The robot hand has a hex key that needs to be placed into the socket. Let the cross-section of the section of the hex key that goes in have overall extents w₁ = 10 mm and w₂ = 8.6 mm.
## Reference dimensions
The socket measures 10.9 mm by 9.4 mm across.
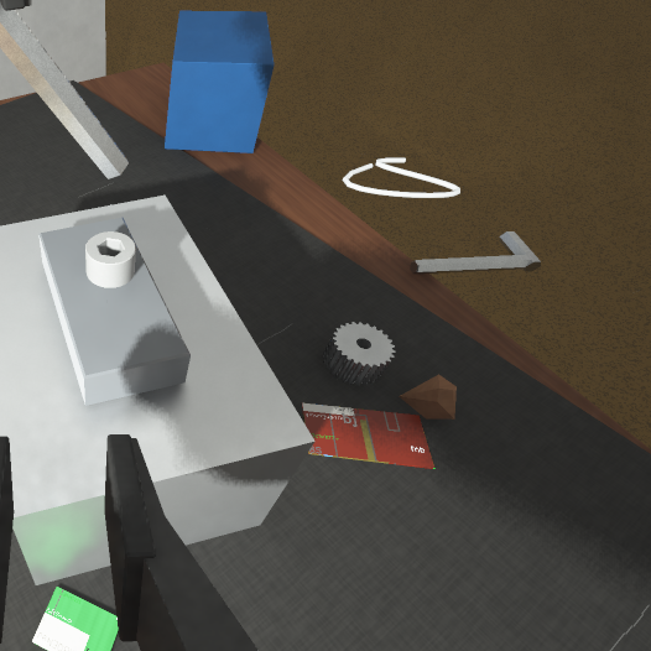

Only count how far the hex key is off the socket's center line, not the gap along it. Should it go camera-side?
No.

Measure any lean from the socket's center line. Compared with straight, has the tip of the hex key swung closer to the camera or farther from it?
farther

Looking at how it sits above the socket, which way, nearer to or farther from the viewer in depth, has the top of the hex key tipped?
Toward the viewer

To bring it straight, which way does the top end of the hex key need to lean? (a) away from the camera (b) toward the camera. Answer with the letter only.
a

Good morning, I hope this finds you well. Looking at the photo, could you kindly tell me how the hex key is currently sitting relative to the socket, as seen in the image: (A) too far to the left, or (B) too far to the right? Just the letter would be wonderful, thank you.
B

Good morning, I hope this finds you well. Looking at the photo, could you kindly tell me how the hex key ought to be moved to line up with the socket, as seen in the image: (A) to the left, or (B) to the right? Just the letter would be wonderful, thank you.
A

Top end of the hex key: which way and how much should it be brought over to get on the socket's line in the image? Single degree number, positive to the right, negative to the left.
32°
